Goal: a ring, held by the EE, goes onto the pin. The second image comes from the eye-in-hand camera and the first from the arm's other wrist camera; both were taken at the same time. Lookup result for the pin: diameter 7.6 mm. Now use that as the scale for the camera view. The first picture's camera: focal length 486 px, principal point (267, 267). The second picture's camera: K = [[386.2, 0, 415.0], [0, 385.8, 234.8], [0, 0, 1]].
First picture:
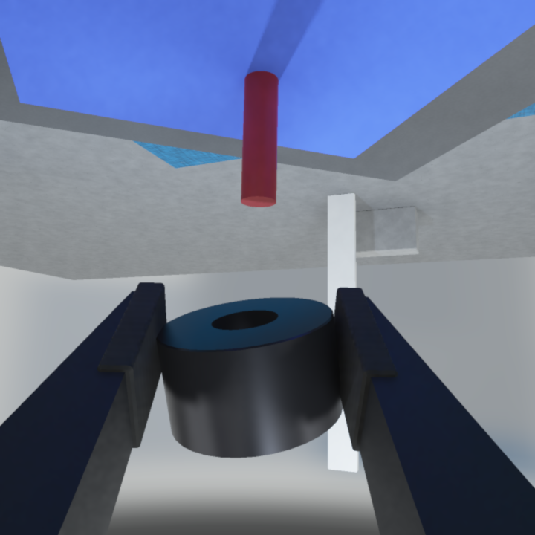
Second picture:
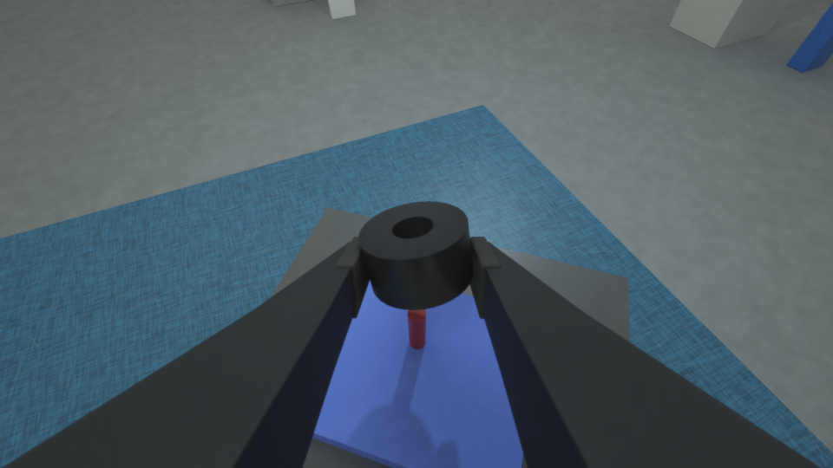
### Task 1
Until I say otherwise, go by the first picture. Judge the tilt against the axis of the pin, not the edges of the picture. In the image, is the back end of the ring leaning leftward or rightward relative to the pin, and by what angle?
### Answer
Rightward, 8.8°
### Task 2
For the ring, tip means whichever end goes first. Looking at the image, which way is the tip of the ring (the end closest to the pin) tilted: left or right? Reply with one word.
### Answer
left
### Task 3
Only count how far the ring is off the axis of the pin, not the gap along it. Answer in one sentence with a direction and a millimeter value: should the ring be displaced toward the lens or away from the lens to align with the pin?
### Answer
It should be displaced 1.8 mm toward the lens.
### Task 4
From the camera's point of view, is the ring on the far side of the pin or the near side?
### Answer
The far side
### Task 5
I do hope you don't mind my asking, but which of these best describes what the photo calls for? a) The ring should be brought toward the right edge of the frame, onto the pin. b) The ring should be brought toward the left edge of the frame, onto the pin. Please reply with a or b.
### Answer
a
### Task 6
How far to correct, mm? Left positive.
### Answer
-2.3 mm
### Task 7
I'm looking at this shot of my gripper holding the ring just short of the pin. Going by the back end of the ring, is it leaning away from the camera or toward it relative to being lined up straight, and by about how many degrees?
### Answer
Away from the camera, 19.3°
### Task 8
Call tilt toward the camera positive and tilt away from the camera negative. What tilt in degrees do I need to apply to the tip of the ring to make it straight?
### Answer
-19.3°
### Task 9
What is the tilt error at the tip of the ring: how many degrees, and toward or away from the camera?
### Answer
19.3° toward the camera
